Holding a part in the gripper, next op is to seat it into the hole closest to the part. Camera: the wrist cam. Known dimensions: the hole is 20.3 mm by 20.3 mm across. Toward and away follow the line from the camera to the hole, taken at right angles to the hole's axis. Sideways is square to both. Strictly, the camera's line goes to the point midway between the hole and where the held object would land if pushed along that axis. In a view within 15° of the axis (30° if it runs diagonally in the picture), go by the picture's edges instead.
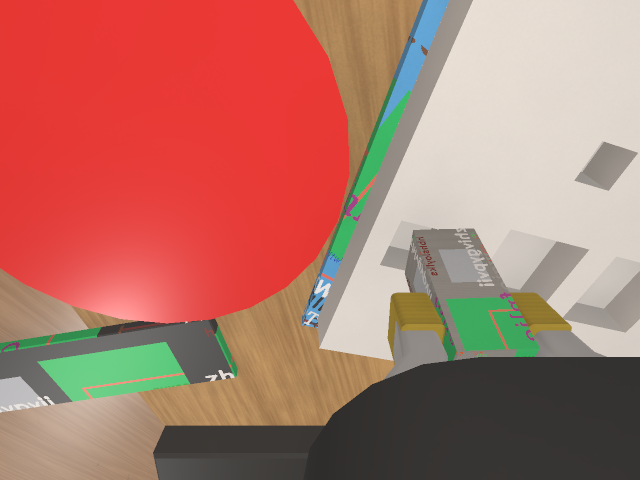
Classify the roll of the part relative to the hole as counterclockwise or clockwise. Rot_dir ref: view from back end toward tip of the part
Counterclockwise
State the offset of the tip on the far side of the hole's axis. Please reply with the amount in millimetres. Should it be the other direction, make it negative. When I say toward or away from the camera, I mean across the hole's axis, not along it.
-6
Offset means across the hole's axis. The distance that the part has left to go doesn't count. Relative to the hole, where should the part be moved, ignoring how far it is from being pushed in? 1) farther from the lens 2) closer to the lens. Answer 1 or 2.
1
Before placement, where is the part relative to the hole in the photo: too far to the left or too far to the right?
It's too far to the right.
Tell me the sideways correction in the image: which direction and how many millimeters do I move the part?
Left, 6 mm
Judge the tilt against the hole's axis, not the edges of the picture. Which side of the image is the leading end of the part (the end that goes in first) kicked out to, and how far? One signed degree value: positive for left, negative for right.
-3°
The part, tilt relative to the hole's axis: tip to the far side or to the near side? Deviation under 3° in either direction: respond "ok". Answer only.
Near side
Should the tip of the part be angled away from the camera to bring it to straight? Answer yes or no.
yes
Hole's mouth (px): (415, 249)
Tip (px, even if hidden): (437, 251)
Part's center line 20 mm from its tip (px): (456, 297)
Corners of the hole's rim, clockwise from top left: (401, 220), (453, 233), (428, 275), (379, 265)
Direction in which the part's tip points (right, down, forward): [-0.04, -0.64, 0.77]
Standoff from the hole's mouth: 13 mm
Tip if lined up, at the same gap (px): (425, 271)
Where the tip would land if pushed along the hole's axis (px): (426, 229)
